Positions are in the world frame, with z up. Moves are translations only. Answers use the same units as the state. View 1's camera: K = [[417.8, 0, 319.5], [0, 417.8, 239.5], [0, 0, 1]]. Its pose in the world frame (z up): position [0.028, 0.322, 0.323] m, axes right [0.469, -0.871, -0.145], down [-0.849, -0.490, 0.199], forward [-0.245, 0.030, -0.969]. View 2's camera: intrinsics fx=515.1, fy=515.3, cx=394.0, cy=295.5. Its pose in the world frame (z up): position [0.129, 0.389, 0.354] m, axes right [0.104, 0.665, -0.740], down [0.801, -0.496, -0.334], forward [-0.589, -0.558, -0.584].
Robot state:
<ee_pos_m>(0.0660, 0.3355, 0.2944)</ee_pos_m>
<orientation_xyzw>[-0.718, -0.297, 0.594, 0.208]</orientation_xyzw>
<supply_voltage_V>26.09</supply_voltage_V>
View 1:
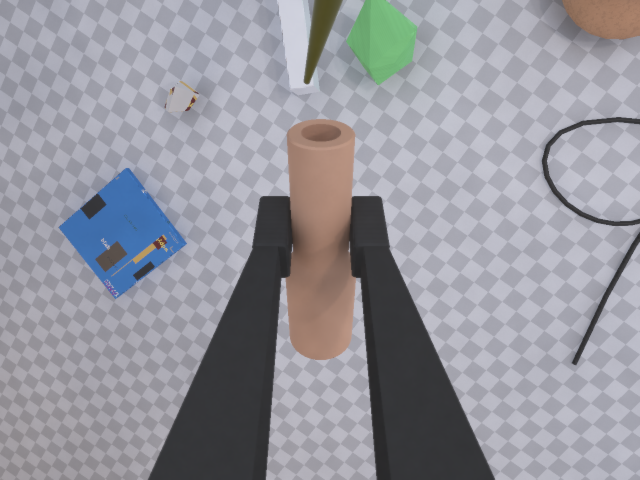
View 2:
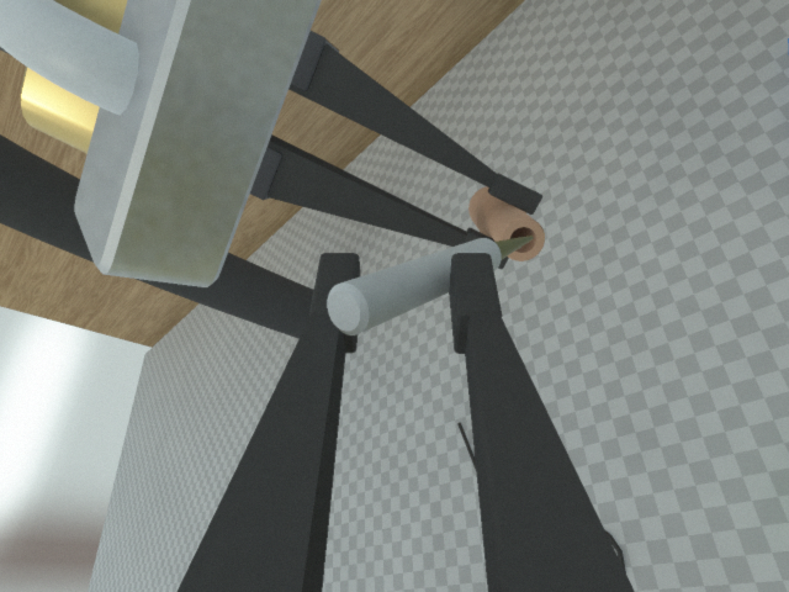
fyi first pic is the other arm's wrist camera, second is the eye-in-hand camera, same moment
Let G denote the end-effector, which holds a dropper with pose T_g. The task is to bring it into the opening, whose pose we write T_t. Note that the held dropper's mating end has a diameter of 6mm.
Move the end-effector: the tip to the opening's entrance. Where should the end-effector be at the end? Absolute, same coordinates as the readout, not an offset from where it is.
(0.0592, 0.3299, 0.2880)
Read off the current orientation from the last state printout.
[-0.718, -0.297, 0.594, 0.208]
